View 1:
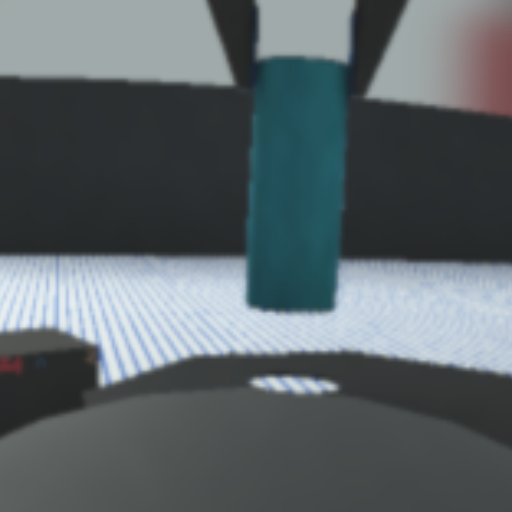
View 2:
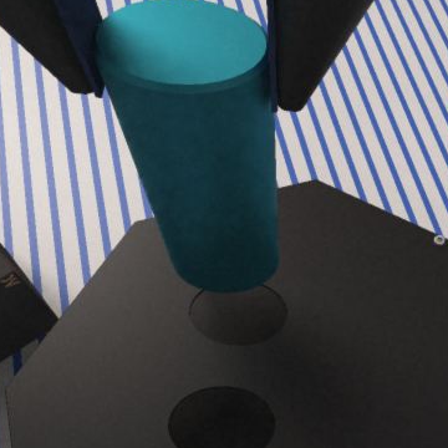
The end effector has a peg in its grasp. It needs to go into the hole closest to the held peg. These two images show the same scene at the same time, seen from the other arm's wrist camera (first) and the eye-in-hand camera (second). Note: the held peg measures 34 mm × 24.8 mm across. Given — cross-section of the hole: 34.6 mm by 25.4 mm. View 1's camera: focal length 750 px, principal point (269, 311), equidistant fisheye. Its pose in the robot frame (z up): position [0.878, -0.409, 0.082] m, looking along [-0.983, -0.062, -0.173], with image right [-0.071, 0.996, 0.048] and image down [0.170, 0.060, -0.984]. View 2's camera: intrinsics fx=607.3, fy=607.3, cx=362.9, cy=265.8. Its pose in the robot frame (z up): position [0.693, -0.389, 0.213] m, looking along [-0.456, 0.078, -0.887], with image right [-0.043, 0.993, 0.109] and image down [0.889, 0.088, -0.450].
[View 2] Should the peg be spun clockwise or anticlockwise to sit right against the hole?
clockwise
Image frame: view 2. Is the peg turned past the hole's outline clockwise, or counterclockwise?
counterclockwise
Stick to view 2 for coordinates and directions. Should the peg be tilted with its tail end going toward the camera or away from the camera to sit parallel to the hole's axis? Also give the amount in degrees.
0°
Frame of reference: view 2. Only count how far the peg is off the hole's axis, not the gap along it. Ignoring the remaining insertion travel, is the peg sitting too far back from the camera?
Yes.
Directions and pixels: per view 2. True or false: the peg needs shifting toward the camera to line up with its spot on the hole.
True
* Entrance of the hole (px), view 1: (294, 382)
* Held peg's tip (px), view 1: (290, 308)
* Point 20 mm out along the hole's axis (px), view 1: (297, 329)
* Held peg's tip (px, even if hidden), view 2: (226, 259)
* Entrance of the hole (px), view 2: (238, 311)
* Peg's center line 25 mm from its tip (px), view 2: (218, 219)
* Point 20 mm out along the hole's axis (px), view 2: (234, 288)
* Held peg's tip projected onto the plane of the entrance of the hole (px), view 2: (232, 292)
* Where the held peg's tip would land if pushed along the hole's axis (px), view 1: (286, 376)
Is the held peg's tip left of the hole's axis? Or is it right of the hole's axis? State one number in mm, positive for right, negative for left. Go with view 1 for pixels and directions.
-3
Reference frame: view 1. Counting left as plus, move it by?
-3 mm
